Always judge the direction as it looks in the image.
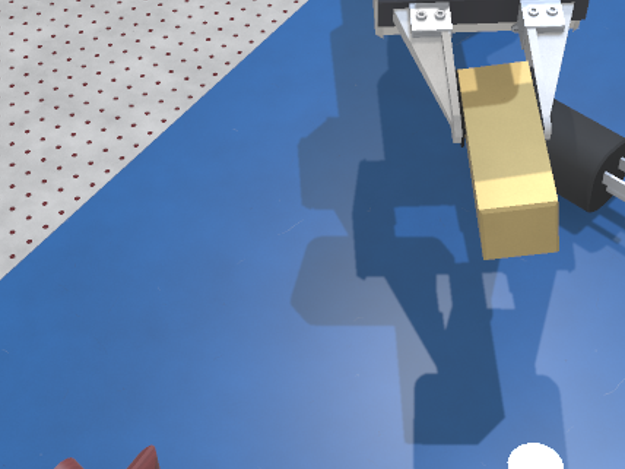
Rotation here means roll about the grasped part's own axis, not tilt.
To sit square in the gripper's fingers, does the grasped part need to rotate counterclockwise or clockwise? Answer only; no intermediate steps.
Clockwise
